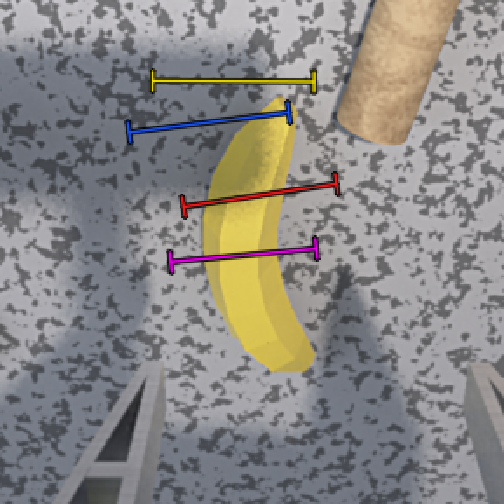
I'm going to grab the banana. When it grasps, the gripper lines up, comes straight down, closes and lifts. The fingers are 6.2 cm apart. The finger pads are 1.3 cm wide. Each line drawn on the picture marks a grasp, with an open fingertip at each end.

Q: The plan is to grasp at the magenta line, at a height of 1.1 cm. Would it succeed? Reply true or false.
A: true
